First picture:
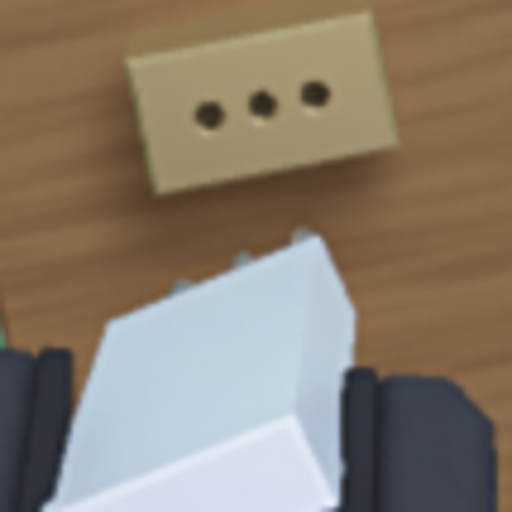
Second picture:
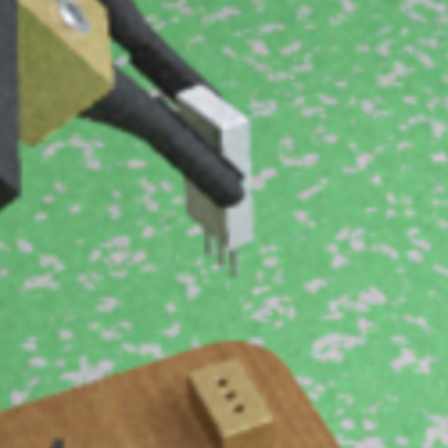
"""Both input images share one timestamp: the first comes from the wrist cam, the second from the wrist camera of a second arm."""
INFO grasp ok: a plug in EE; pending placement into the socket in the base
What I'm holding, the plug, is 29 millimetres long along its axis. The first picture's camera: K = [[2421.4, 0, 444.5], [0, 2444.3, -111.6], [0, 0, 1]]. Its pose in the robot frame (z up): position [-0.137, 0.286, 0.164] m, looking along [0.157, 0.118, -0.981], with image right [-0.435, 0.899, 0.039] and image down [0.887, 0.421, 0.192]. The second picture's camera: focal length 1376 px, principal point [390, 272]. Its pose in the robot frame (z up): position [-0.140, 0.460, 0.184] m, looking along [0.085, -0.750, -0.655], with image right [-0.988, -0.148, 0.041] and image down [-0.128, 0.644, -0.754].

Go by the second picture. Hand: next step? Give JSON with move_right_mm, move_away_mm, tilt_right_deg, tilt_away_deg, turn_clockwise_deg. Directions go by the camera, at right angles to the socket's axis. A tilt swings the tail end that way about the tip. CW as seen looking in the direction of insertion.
{"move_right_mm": 0.1, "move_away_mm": 0.1, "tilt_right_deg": 1, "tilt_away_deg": -2, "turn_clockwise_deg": 13}
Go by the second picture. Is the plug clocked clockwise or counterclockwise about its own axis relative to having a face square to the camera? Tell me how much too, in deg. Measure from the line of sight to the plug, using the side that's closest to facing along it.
Counterclockwise, 33°
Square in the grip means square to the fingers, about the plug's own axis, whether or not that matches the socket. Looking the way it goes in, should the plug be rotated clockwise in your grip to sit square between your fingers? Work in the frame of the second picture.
Yes
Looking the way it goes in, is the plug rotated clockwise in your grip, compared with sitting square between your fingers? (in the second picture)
No
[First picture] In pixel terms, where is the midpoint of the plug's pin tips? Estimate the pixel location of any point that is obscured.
[243, 266]
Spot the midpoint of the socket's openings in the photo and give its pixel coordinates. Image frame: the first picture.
[262, 106]
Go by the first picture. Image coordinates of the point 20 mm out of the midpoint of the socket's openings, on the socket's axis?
[249, 205]
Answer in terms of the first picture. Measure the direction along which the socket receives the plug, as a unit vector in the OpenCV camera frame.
[-0.04, -0.19, 0.98]
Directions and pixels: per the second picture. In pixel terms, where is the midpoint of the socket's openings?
[229, 394]
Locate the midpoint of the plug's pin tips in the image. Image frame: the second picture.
[222, 264]
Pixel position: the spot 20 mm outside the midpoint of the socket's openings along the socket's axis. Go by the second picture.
[225, 308]
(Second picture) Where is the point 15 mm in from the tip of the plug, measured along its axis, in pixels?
[216, 186]
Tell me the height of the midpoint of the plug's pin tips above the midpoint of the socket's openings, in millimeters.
29.6 mm
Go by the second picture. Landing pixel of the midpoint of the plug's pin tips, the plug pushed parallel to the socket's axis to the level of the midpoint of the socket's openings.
[228, 395]
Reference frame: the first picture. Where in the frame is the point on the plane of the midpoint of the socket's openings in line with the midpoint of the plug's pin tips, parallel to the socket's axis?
[263, 108]
